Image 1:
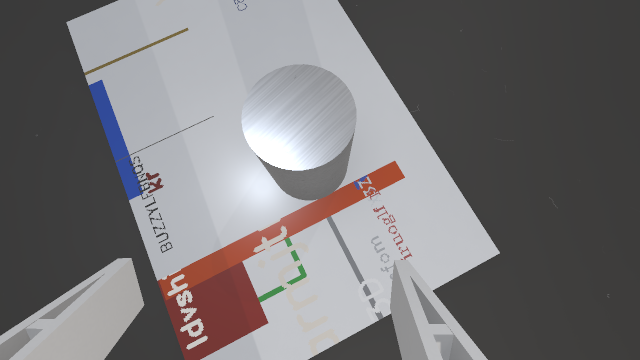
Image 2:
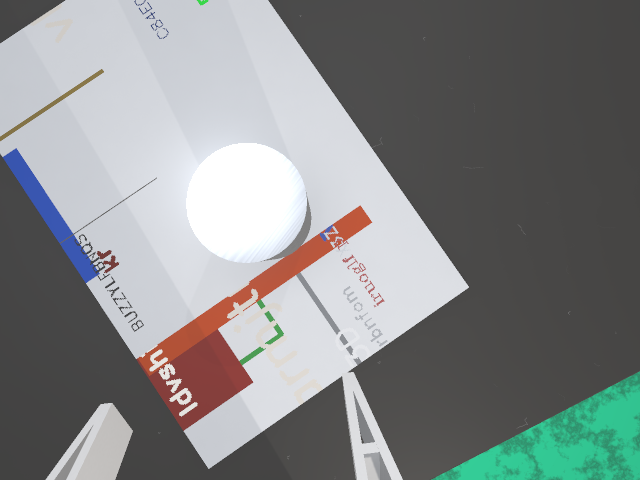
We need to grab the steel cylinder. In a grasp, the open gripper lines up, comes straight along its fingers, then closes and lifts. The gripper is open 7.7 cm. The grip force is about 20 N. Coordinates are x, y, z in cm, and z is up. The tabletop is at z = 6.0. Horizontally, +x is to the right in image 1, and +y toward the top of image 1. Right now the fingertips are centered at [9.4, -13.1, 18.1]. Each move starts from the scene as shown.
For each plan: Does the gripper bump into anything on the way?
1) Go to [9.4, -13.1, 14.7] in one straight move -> No.
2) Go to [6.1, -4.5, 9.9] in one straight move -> Yes.
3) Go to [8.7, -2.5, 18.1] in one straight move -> No.
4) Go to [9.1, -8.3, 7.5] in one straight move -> No.
